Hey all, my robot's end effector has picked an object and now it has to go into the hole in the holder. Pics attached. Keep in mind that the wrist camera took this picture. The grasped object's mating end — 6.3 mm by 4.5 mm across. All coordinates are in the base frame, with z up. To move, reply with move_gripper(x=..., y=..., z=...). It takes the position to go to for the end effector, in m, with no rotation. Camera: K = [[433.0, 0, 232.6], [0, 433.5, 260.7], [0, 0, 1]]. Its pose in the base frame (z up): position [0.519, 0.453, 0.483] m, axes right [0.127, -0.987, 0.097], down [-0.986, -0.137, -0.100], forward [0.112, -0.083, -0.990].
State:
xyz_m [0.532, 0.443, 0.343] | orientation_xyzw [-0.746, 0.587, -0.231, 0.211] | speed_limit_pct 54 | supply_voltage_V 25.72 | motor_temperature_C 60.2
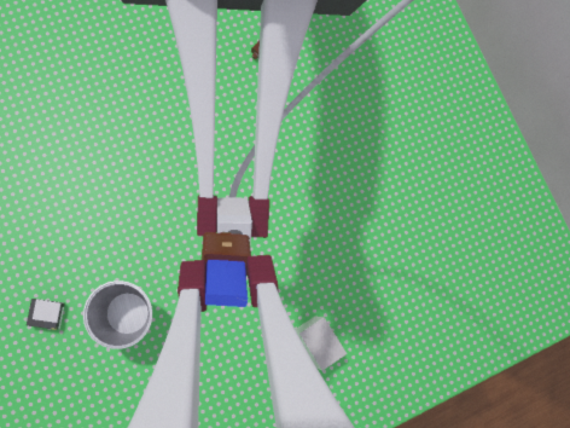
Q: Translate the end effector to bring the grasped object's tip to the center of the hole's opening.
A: move_gripper(x=0.534, y=0.439, z=0.336)
